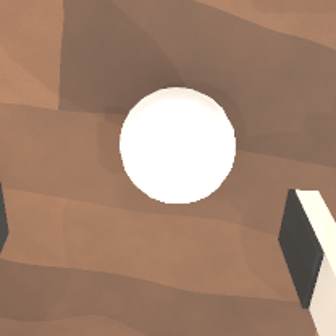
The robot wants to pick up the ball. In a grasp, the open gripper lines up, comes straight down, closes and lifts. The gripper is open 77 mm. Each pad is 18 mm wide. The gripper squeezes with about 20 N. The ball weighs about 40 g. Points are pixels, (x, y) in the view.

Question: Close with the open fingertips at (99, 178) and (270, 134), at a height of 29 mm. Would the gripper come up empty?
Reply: No.
